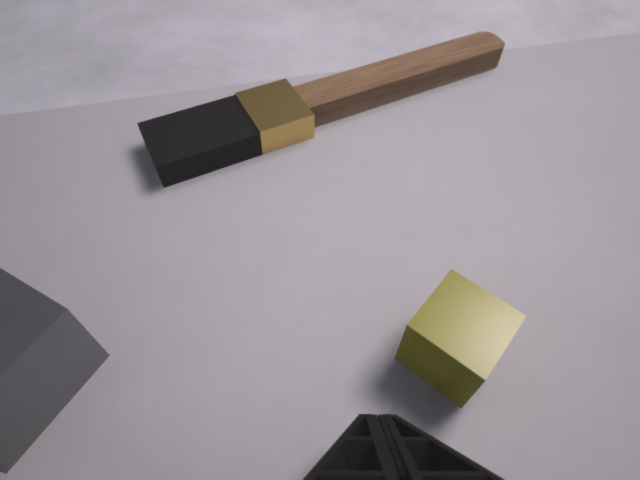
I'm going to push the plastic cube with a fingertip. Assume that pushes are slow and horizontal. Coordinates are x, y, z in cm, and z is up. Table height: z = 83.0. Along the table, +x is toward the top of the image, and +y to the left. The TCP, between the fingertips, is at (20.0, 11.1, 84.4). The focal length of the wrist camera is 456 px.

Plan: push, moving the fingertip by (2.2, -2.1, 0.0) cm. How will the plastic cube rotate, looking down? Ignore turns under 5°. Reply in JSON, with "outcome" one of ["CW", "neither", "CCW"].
{"outcome": "neither"}

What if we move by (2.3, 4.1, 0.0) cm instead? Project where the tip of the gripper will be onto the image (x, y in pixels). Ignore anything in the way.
(230, 352)

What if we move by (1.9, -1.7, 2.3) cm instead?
(450, 331)

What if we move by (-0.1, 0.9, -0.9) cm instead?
(341, 447)
